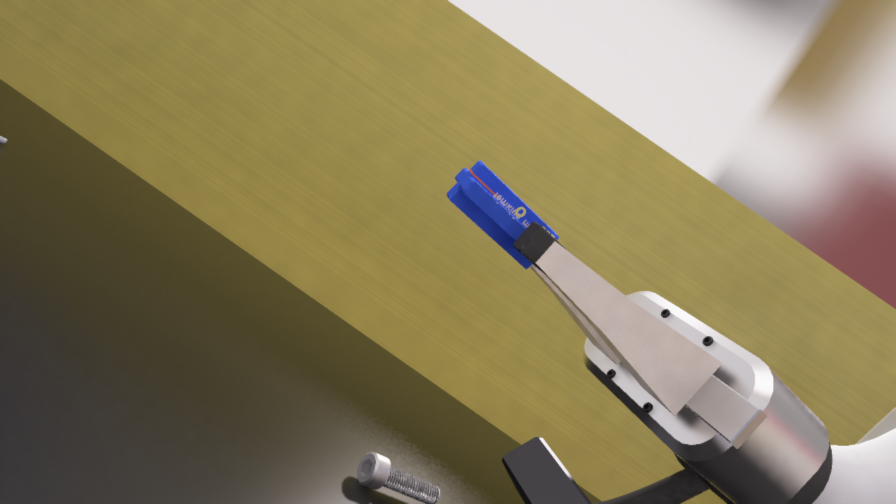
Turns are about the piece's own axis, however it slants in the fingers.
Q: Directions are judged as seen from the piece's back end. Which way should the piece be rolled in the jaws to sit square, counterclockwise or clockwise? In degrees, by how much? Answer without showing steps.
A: 8° clockwise

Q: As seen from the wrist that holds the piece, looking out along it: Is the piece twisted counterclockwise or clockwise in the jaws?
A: Counterclockwise

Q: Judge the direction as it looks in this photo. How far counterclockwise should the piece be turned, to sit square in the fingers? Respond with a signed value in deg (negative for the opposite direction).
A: 8

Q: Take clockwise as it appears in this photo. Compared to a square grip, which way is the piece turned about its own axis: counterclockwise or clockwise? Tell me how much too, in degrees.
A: 8° clockwise
